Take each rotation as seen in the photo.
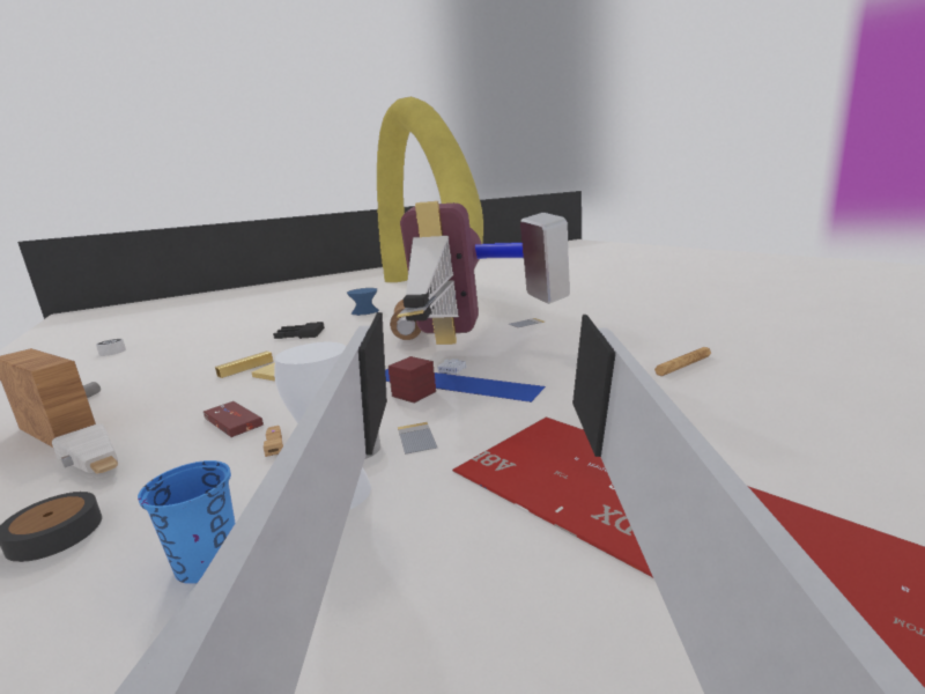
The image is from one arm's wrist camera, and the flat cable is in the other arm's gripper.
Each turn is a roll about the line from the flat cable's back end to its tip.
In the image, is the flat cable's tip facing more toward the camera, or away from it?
Toward
